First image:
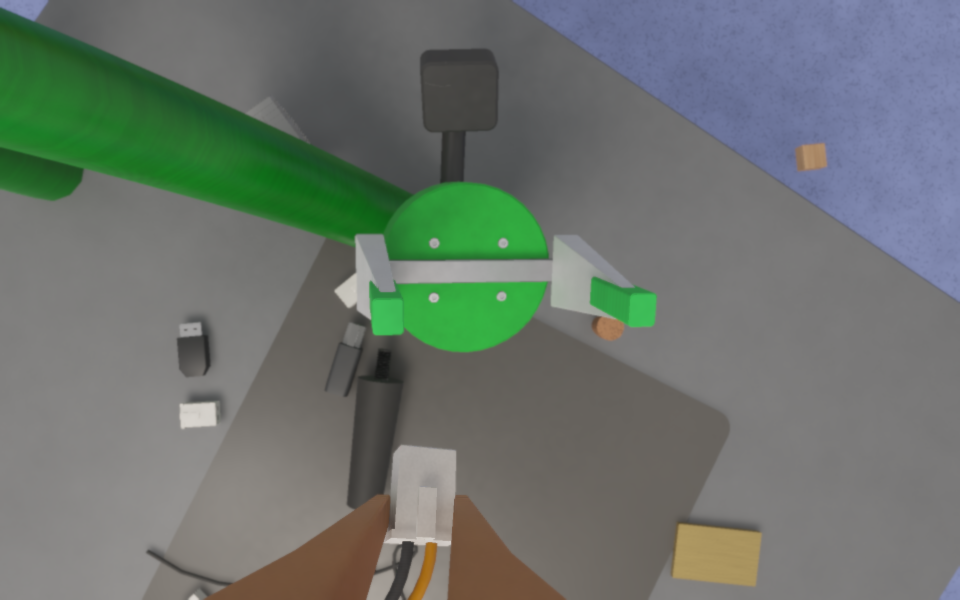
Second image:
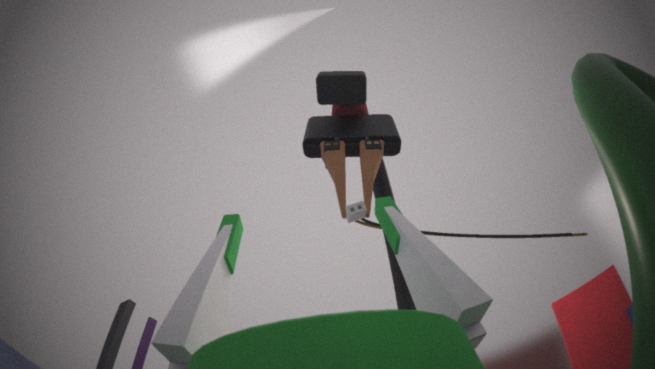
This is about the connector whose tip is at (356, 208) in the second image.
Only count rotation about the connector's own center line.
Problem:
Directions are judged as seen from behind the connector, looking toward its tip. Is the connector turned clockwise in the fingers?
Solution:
Yes

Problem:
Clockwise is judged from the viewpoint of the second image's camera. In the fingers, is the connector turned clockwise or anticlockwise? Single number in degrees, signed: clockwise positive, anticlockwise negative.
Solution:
-17.7

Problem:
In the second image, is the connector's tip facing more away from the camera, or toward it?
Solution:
Toward
